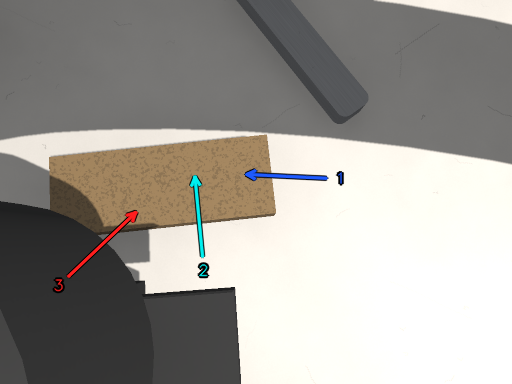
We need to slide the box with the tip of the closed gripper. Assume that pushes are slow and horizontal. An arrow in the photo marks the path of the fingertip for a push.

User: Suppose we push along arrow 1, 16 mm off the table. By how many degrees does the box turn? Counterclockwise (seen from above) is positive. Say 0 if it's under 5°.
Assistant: 0
